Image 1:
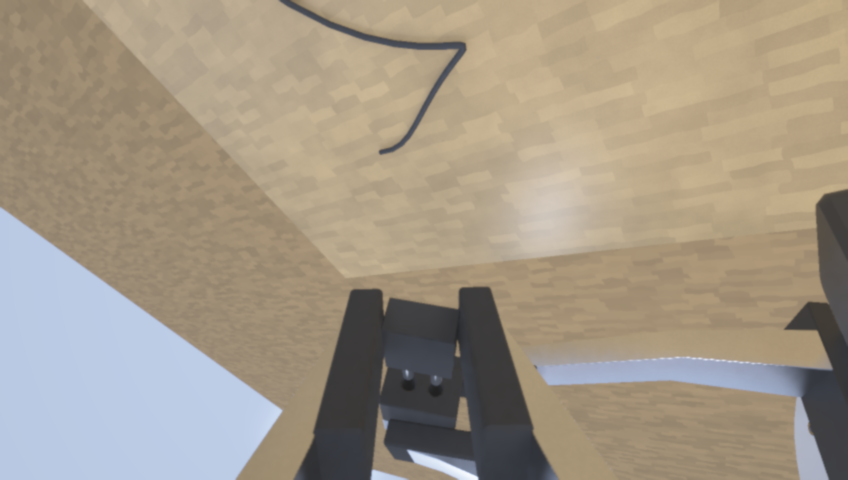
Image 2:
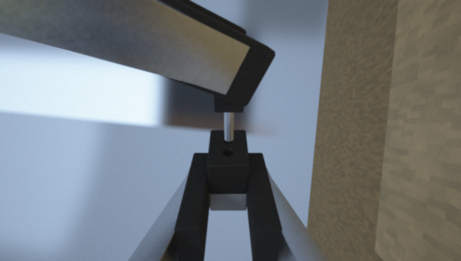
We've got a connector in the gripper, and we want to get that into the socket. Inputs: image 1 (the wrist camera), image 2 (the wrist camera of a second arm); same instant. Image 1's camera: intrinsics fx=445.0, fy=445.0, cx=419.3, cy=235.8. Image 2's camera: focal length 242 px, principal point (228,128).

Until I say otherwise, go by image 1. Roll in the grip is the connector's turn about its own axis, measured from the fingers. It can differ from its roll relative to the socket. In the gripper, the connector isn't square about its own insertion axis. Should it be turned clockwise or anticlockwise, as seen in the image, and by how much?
anticlockwise, 13°
